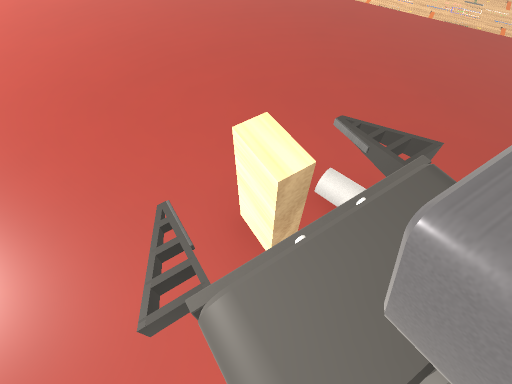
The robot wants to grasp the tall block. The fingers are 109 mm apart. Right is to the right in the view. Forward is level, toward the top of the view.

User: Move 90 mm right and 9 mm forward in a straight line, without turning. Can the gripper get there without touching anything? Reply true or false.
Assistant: false
